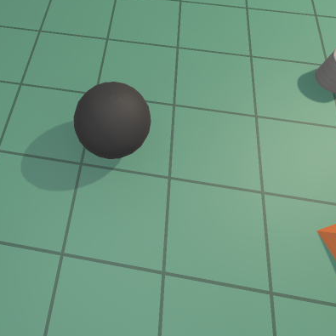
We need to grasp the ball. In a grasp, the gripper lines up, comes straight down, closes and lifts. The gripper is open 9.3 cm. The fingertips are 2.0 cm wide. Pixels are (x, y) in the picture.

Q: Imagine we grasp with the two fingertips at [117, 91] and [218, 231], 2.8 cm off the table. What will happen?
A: A finger hits the ball on the way in.
